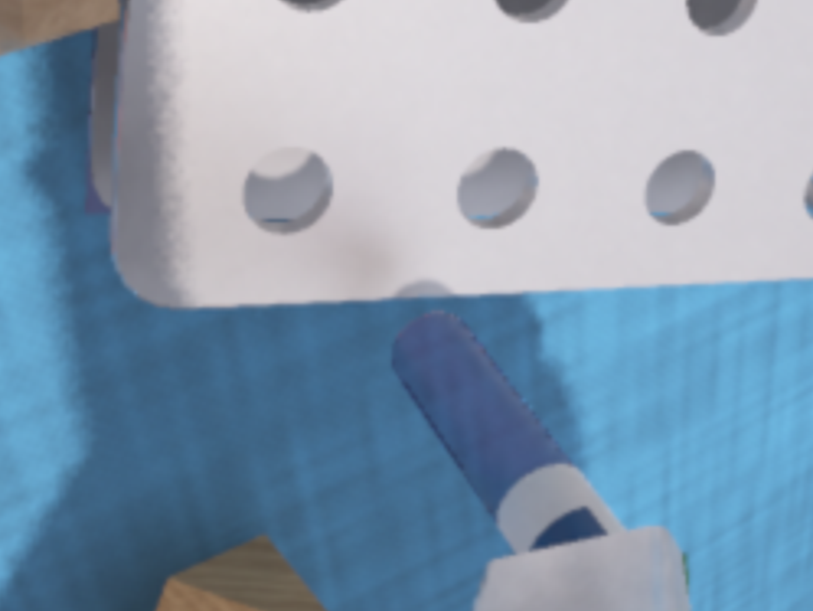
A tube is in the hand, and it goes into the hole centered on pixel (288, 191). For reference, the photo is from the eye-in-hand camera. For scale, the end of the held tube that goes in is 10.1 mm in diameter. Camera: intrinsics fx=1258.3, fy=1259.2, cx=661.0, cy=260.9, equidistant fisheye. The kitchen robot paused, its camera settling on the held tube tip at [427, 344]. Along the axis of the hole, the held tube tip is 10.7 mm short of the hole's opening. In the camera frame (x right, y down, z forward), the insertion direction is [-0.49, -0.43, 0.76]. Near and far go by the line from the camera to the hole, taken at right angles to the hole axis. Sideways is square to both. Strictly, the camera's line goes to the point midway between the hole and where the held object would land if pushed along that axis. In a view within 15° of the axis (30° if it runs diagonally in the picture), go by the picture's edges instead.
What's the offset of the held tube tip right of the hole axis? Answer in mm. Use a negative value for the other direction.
+3.7
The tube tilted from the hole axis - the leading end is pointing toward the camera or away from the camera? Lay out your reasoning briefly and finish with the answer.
Leading end at [427, 344]
30 mm back along its center line: [549, 513]
If it were straight, that would be at [532, 490]
The difference has a component of 31.1 px away from the camera
At about 7.11 px/mm, that's 31.1 / 7.11 = 4.4 mm
Its back end leans asin(4.4 / 30) = 8° that way, so its leading end points toward the camera
=> toward
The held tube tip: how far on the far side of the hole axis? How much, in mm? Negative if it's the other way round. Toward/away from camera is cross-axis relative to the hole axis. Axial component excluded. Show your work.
Leading end at [427, 344], hole at [288, 191]
Gap along the axis ≈ 10.7 mm
Pushed straight in, it lands at [398, 302]
Its miss has a component of 154.0 px away from the camera
Scale that way ≈ 7.25 px/mm
Offset = 154.0 / 7.25 = 21.2 mm
=> +21.2
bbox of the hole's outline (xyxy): [242, 147, 333, 234]
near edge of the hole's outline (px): [265, 155]
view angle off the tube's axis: 44°
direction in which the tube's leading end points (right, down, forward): [-0.53, -0.53, 0.66]
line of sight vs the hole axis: 27°
